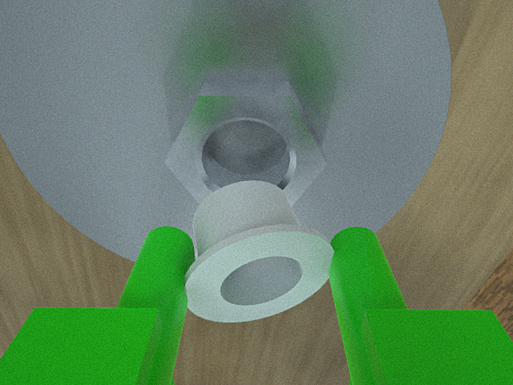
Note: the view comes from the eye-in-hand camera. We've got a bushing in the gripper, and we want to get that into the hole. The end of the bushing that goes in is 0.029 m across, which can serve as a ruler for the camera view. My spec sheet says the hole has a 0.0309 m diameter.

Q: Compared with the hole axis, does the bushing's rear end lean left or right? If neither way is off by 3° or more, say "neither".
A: right
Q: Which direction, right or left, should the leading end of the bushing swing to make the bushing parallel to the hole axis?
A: right
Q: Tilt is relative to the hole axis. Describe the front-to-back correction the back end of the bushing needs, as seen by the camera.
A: Leaning toward the camera
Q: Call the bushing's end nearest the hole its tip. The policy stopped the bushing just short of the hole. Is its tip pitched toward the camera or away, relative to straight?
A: Its tip is pitched toward the camera.
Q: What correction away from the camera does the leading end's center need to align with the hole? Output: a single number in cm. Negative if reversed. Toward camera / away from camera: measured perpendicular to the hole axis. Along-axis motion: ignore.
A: -0.2
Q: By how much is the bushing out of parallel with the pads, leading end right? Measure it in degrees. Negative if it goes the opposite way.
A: -15.2
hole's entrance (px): [245, 163]
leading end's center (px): [242, 217]
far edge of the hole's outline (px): [243, 198]
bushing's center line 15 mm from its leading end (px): [255, 259]
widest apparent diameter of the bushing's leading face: 99 px
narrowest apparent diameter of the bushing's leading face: 64 px
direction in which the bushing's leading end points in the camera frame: [-0.25, -0.69, 0.68]
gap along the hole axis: 2.6 cm
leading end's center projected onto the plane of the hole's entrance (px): [245, 168]
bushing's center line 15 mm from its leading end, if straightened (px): [240, 255]
